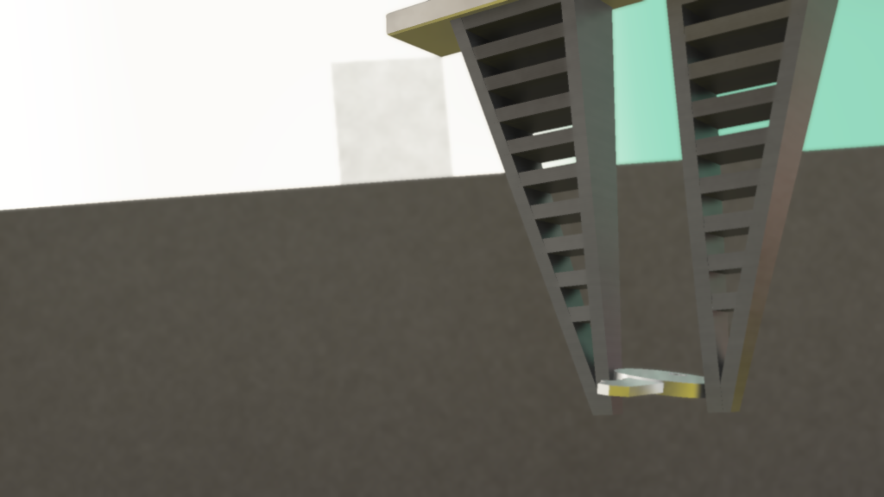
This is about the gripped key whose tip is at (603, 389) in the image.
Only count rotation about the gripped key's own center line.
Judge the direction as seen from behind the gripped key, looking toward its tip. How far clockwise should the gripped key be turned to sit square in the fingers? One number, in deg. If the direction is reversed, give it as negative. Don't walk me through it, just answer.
11
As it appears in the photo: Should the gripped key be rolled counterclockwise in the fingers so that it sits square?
yes
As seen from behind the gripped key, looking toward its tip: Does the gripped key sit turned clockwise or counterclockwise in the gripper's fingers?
counterclockwise
